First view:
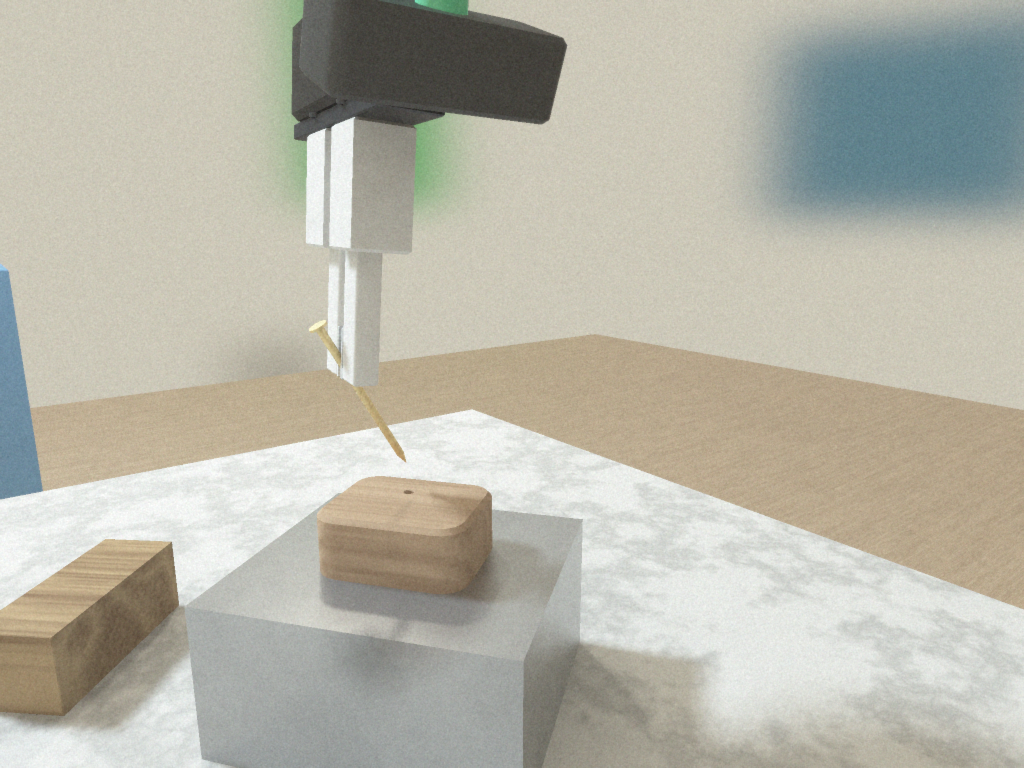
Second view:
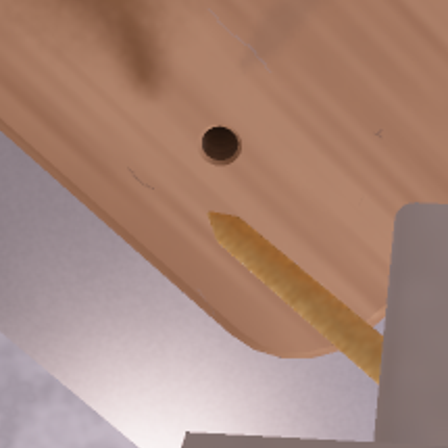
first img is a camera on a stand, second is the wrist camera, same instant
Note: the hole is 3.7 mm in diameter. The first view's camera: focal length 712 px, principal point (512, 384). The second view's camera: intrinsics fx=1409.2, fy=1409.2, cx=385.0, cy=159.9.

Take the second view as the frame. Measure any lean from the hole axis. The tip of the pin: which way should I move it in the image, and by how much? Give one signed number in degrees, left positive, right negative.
-28°
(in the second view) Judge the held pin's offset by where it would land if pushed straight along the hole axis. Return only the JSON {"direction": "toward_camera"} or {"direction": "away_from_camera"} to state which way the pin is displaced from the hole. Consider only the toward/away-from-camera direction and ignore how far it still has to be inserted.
{"direction": "away_from_camera"}
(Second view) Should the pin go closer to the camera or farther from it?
Closer
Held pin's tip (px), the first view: (406, 462)
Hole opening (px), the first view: (409, 491)
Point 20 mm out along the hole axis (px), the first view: (407, 442)
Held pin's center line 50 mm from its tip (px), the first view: (338, 358)
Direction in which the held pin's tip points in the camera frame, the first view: [0.42, 0.80, 0.43]
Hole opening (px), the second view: (219, 145)
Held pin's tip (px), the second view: (209, 213)
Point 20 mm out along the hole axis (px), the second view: (202, 226)
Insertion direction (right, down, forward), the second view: [-0.03, -0.37, 0.93]
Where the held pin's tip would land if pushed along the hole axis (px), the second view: (218, 168)
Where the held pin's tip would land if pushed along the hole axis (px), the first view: (406, 489)
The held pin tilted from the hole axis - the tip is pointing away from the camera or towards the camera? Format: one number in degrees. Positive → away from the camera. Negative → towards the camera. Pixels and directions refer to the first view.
11
